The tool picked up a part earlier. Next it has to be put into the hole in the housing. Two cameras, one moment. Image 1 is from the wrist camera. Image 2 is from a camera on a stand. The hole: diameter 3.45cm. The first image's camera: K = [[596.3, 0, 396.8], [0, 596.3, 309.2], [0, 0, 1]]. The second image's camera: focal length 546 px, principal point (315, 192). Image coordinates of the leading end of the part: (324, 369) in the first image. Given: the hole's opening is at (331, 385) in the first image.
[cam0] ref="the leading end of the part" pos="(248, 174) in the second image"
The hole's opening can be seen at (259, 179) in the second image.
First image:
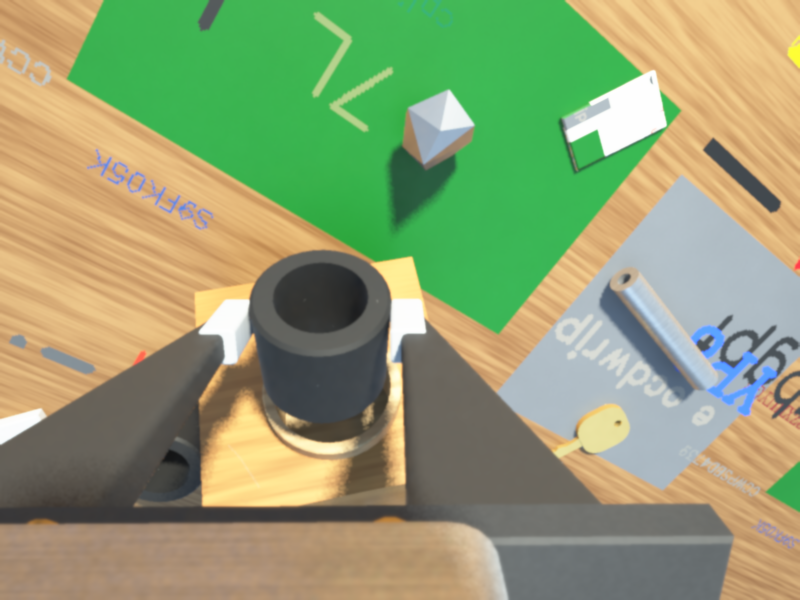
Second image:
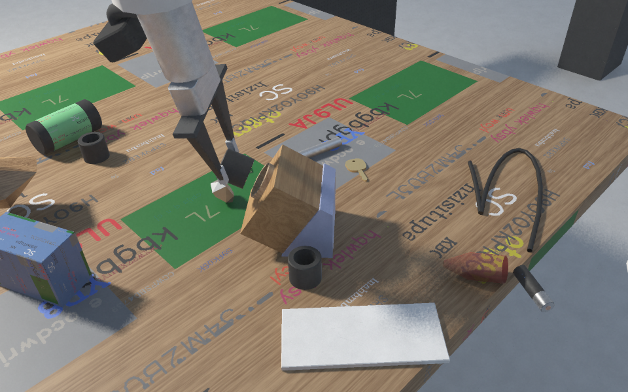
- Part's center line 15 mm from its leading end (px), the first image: (323, 334)
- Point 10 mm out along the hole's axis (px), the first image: (328, 371)
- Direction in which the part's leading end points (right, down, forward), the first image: [-0.06, 0.65, 0.76]
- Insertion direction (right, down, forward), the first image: [0.00, 0.50, 0.86]
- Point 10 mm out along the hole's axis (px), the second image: (251, 175)
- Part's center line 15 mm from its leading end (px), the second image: (235, 168)
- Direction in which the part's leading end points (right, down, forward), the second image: [0.92, 0.38, 0.11]
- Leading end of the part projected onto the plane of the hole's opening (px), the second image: (260, 179)
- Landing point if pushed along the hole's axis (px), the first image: (329, 388)

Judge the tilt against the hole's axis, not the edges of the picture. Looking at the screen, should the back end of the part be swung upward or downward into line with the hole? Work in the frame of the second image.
upward

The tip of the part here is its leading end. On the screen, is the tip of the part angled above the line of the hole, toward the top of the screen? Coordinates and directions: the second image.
Yes

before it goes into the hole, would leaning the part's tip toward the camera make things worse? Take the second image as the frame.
yes

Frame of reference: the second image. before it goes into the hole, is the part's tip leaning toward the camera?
yes

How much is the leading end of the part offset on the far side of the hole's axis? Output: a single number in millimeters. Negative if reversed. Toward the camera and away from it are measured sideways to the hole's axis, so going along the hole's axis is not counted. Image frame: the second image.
-1.0

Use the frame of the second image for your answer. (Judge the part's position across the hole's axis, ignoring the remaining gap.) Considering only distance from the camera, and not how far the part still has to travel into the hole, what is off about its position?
It is too close to the camera
